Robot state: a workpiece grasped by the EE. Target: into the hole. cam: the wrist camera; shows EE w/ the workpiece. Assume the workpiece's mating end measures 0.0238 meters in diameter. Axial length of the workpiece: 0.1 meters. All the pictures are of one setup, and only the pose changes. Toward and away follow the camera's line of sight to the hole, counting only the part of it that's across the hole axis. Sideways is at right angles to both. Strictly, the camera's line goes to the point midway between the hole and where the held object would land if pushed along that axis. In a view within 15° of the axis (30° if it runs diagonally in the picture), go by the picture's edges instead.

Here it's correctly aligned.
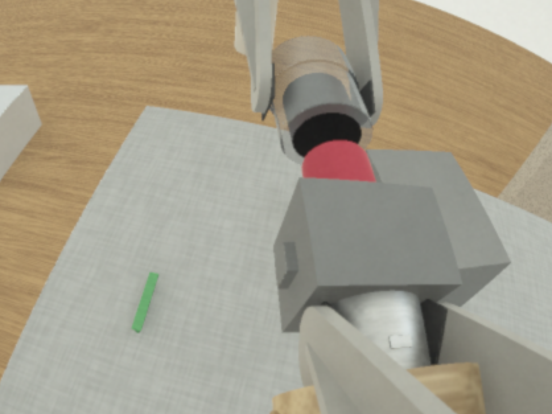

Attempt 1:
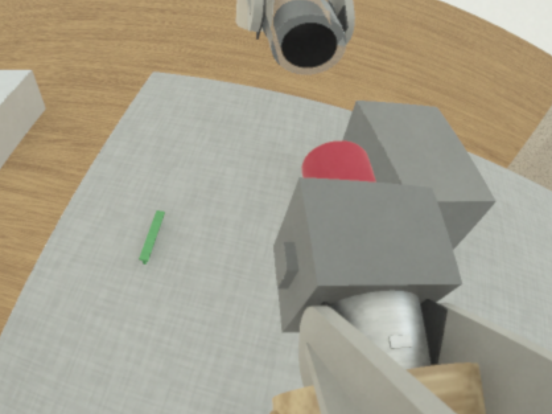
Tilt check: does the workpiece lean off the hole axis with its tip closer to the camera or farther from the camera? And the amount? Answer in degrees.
farther, 1 degree
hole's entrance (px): (309, 46)
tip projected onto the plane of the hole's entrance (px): (299, 49)

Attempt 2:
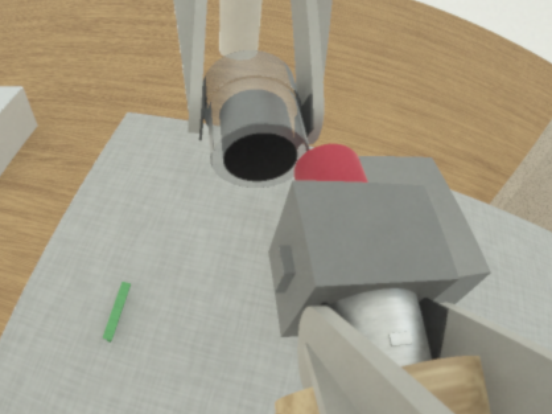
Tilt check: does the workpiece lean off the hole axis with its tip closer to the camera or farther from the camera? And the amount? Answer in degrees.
farther, 1 degree
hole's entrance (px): (260, 158)
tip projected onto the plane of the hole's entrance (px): (323, 157)

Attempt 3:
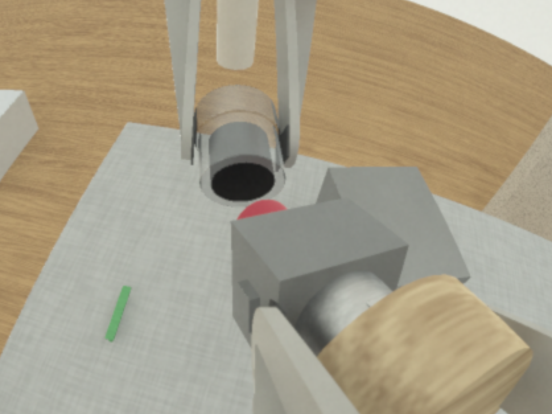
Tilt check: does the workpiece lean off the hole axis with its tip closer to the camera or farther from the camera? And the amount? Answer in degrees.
farther, 26 degrees
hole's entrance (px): (242, 183)
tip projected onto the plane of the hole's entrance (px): (255, 185)
